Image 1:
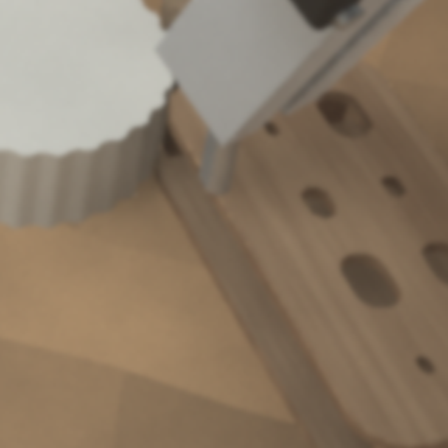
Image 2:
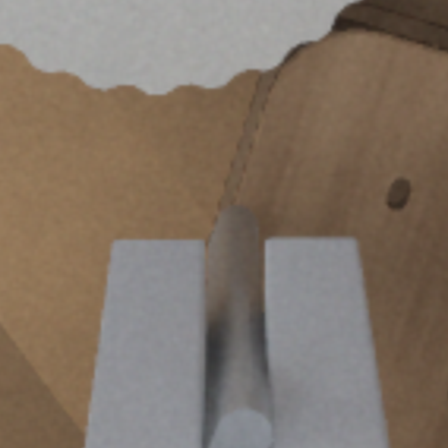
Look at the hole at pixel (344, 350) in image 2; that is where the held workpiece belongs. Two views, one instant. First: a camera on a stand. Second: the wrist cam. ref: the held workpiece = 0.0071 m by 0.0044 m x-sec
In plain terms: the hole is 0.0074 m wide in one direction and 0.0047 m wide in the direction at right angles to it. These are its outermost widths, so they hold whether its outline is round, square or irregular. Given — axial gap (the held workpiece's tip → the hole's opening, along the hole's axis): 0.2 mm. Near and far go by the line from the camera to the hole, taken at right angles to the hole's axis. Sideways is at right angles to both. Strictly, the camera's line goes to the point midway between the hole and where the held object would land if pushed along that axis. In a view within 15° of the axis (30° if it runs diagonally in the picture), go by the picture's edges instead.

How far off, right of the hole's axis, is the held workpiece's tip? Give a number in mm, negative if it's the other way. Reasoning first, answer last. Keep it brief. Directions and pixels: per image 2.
Tip at [233, 235], hole at [344, 350]
Gap along the axis ≈ 0.2 mm
Pushed straight in, it lands at [232, 235]
Its miss has a component of 97.6 px left
Scale that way ≈ 9.13 px/mm
Offset = 97.6 / 9.13 = 10.7 mm
Final answer: -10.7
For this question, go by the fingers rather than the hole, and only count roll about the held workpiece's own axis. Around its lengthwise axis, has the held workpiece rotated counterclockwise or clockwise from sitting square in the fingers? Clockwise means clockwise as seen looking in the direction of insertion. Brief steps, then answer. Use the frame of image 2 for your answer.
Across its tip, its midline runs from [213, 229] to [252, 242]
Square in the fingers, that would run from [212, 236] to [253, 235]
So it's rolled about 20° clockwise
Final answer: Clockwise
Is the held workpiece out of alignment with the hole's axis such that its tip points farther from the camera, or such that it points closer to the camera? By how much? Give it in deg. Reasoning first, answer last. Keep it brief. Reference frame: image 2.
Tip at [233, 235]
50 mm back along its center line: [237, 426]
If it were straight, that would be at [237, 433]
The difference has a component of 7.4 px closer to the camera
At about 11.54 px/mm, that's 7.4 / 11.54 = 0.6 mm
Its back end leans asin(0.6 / 50) = 1° that way, so its tip points farther from the camera
Final answer: 1 degree farther
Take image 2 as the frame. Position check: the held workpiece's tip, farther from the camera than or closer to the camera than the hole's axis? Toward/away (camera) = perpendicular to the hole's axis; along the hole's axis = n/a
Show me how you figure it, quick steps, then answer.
Image 2: tip at [233, 235], hole at [344, 350]
Image 1: tip at [214, 181], hole at [319, 201]
Let g be the gap along the axis, d the offset away from image 2's camera, and s the offset to the right in image 2
s ≈ -10.7 mm
In image 2 it looks -14.3 mm out along the axis: 0.38 g + 0.92 d + 0.07 s = -14.3
In image 1 it looks -1.3 mm out along the axis: 0.7 g - 0.35 d + 0.62 s = -1.3
Solving: g = 0.2 mm, d = -14.8 mm
Final answer: Closer
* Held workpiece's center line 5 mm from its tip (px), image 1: [218, 161]
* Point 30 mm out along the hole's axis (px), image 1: [351, 80]
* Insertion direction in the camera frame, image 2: [-0.01, -0.28, 0.96]
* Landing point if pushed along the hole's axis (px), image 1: [214, 181]
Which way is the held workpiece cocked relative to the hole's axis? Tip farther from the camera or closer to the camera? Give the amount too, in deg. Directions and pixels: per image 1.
0 degrees
